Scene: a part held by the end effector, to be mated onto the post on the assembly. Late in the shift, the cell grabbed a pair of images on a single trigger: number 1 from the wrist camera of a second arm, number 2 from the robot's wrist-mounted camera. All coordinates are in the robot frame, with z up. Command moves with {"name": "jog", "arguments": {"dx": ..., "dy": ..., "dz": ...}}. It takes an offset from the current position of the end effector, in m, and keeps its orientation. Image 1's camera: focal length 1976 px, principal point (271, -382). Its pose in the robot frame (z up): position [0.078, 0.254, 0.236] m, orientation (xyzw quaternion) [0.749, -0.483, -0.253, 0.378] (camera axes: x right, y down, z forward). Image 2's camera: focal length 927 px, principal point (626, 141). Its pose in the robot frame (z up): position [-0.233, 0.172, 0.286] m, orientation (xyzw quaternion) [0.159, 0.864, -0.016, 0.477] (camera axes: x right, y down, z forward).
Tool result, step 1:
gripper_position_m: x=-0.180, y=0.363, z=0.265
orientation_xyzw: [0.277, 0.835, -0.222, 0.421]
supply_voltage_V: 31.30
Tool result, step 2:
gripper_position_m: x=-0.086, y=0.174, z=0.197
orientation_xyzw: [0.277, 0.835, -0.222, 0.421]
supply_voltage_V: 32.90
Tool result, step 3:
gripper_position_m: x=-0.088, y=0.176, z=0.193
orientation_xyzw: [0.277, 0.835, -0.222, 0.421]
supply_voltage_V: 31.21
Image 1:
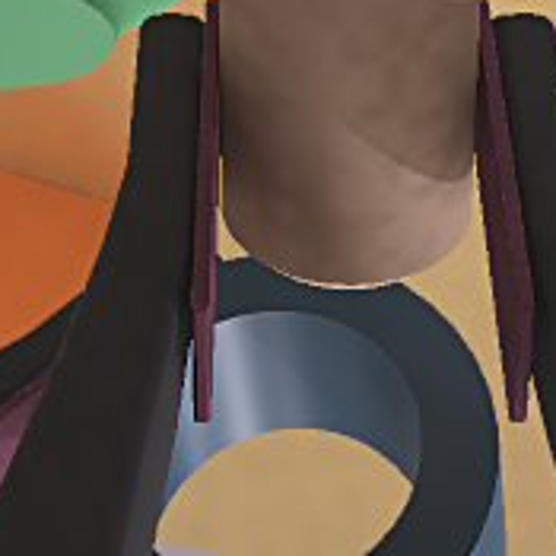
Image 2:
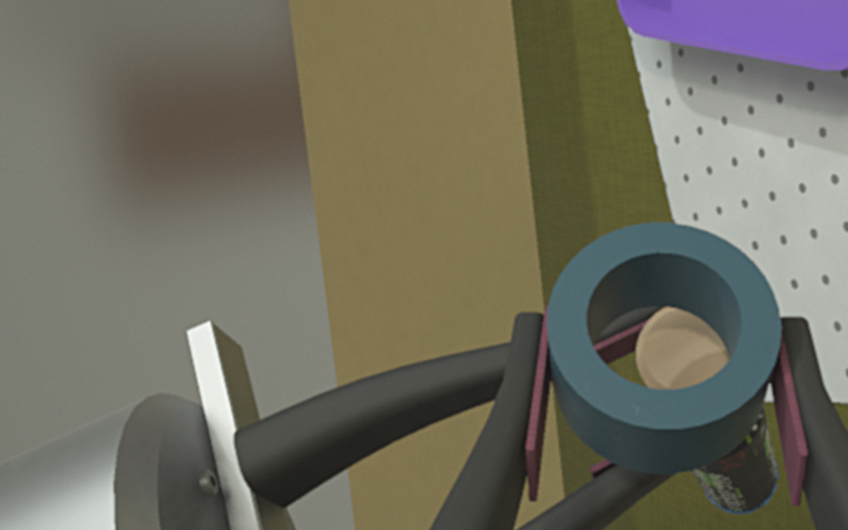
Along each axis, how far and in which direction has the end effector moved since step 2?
x=-0.002, y=0.002, z=-0.004
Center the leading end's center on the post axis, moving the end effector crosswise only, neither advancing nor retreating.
{"name": "jog", "arguments": {"dx": -0.001, "dy": -0.007, "dz": -0.005}}
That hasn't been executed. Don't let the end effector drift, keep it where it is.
{"name": "jog", "arguments": {"dx": 0.000, "dy": 0.000, "dz": 0.000}}
